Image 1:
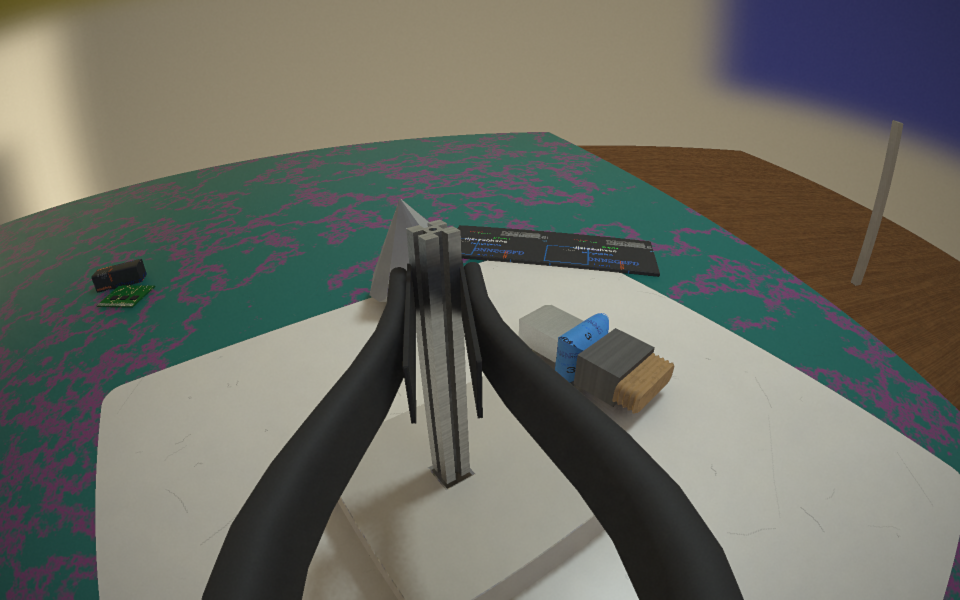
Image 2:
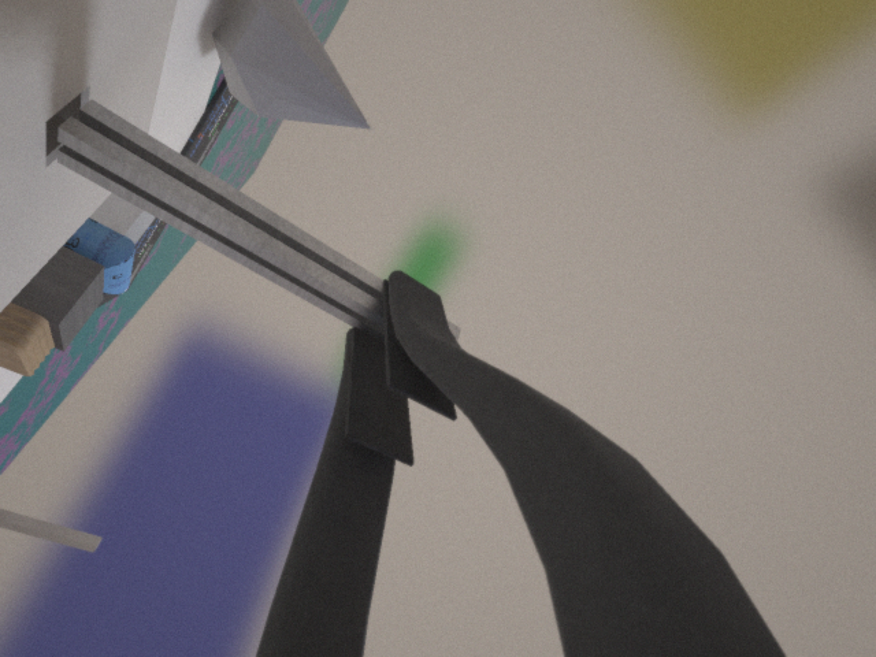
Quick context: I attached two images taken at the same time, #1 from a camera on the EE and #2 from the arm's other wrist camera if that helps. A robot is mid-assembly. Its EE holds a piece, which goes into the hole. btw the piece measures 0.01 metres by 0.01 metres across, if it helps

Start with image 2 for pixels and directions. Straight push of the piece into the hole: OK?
Yes. It's lined up and straight, so slide it straight in.

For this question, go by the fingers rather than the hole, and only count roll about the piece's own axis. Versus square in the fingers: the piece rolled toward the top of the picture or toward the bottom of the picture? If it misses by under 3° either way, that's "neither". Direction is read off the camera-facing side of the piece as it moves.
Down
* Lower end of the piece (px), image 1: (451, 469)
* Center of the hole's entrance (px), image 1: (451, 471)
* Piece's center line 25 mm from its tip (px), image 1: (447, 422)
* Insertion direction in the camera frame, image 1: [0.01, 0.85, 0.52]
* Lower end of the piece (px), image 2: (74, 130)
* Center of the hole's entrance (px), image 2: (67, 127)
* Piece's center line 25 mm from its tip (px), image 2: (200, 205)
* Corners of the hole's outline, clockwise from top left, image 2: (49, 122), (86, 91), (84, 130), (49, 162)
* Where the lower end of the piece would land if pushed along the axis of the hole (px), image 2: (67, 127)
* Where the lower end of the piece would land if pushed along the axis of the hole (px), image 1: (451, 471)
